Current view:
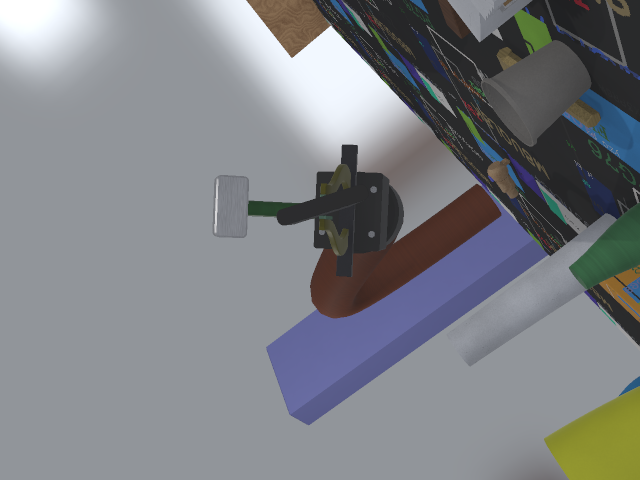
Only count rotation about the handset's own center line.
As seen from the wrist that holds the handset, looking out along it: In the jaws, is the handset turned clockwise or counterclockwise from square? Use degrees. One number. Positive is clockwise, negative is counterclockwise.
+20
